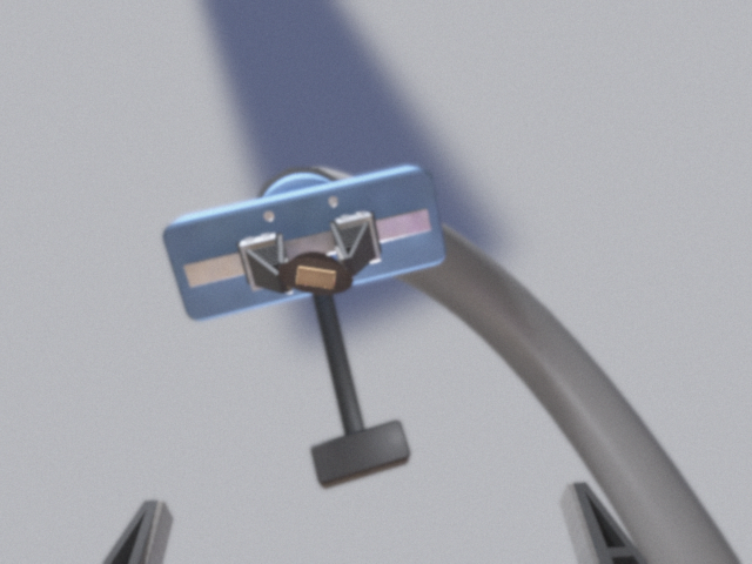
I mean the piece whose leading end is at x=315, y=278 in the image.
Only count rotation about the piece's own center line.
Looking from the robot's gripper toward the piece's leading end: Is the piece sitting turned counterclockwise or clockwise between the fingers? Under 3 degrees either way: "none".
Counterclockwise

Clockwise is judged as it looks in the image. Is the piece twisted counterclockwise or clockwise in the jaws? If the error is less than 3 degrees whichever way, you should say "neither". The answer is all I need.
Clockwise

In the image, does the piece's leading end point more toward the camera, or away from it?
Toward

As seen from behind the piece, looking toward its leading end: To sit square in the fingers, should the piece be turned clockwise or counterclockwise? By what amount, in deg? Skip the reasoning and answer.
22.1 degrees clockwise

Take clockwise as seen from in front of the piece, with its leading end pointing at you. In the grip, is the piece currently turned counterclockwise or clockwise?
Clockwise
